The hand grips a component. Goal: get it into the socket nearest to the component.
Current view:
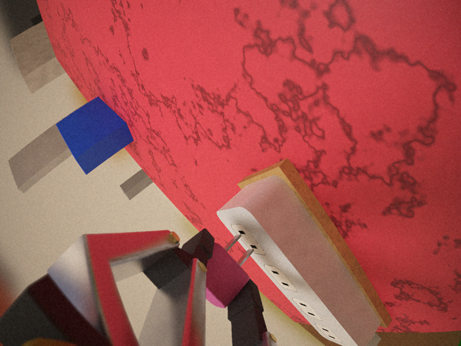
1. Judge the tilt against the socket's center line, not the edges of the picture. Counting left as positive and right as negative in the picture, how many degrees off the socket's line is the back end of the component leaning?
-3°
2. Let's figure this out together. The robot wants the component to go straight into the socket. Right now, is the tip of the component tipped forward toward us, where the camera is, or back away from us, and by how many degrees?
Back away from us, 10 degrees.
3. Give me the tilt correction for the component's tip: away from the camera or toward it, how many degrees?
Toward the camera, 10°
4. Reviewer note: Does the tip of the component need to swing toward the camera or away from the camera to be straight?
The tip needs to swing 10° toward the camera.
